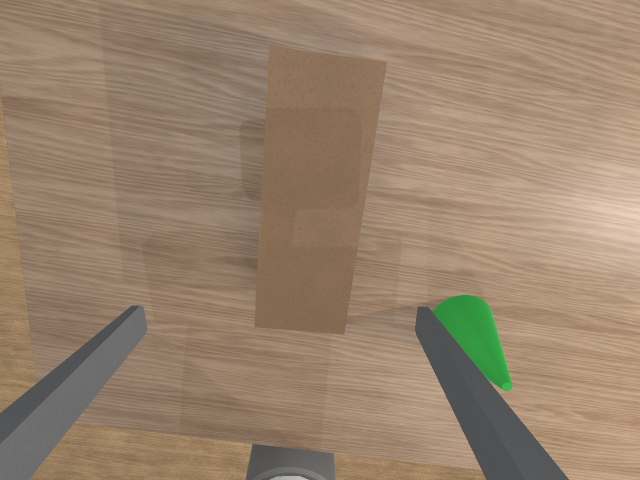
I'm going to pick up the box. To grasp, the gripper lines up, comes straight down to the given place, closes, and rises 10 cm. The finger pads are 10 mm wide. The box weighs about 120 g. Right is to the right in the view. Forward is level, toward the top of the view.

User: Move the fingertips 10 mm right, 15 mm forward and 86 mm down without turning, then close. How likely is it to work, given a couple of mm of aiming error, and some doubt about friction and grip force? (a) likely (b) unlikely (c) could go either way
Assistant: c

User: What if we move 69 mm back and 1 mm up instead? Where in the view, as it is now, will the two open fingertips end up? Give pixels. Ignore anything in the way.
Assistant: [174, 474] and [400, 472]

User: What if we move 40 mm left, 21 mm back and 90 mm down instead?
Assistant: [157, 266] and [303, 266]
